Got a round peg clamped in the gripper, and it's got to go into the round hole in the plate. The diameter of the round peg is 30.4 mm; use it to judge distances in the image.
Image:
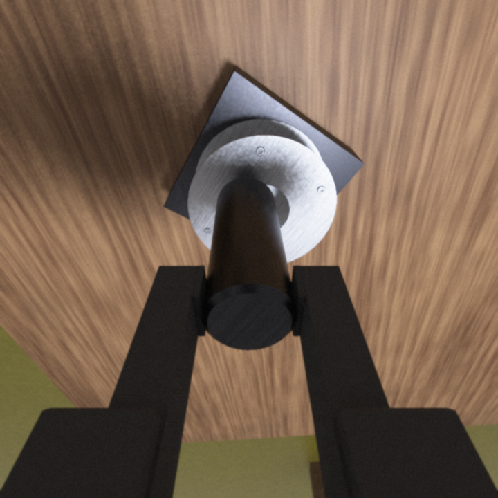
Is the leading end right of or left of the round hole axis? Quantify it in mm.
Left, 8.0 mm

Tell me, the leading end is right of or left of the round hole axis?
Left

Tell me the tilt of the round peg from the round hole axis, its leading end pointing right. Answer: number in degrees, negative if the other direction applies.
-0.8

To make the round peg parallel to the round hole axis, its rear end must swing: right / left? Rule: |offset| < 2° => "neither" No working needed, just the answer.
neither

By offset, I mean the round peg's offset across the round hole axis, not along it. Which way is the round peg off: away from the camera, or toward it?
toward

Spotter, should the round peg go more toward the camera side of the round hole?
No

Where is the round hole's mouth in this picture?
[260, 211]

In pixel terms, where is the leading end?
[245, 203]

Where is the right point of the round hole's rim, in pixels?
[289, 210]

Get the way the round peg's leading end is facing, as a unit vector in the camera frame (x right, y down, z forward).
[-0.02, -0.58, 0.81]

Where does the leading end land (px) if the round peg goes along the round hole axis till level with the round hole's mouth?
[245, 192]

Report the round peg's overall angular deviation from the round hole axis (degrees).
1.2°
